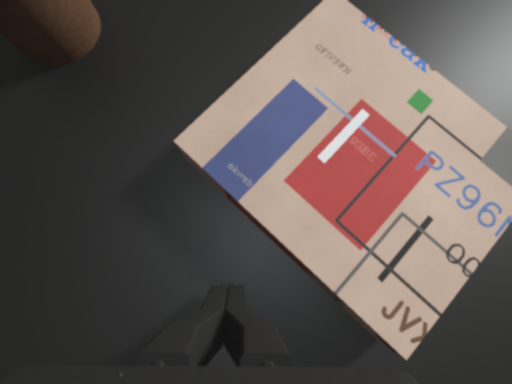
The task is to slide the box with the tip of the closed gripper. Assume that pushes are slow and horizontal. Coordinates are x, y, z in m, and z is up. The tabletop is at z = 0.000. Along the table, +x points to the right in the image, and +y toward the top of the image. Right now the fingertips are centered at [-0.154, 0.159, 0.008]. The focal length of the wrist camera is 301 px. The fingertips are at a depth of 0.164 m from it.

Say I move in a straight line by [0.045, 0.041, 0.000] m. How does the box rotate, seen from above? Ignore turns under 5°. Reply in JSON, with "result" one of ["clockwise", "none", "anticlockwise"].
{"result": "none"}

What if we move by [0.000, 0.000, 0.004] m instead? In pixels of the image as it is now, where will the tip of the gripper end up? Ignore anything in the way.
[227, 301]

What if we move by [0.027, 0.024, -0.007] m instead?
[276, 255]
